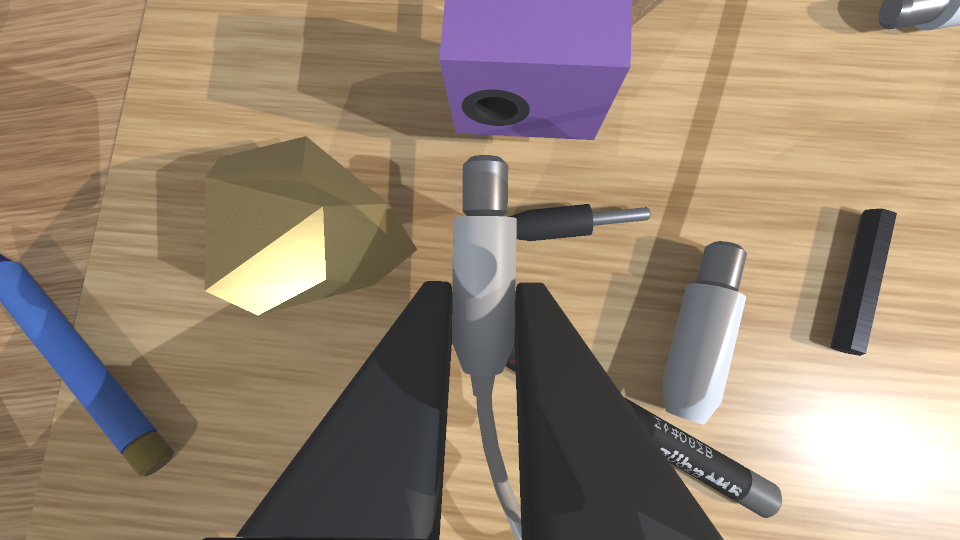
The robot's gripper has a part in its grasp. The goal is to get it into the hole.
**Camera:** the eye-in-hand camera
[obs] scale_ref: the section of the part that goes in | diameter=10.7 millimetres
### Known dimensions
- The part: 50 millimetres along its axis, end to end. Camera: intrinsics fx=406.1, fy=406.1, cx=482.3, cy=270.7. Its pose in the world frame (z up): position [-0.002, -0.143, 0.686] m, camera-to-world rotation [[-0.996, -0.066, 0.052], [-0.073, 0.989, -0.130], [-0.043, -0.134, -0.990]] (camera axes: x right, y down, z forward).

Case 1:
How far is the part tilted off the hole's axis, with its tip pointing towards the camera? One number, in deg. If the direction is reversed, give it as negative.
10

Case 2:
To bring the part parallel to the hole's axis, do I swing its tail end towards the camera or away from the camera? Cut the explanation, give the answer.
Towards

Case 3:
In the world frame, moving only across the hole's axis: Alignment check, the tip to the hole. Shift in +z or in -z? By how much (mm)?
4 mm -z

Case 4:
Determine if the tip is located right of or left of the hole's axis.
Left

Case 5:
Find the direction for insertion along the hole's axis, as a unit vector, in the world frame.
[0.00, -1.00, 0.00]

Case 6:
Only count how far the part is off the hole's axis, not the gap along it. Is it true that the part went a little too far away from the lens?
No

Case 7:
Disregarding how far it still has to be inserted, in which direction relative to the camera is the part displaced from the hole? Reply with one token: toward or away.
toward

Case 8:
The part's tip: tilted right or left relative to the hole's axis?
Left

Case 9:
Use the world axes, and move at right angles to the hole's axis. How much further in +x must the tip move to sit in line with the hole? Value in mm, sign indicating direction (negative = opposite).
-1

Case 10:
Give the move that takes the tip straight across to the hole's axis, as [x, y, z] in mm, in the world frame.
[-1.3, 0.0, -4.1]
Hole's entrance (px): [495, 109]
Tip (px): [485, 158]
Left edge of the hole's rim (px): [473, 107]
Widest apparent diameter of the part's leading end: 32 px
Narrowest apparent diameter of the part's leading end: 7 px
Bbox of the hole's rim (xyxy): [473, 96, 517, 120]
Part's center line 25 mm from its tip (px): [484, 264]
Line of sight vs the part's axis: 78 degrees
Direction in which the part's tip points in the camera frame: [0.01, -1.00, -0.05]
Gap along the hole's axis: 15 mm
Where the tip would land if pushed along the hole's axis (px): [490, 99]
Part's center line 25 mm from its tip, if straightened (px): [477, 263]
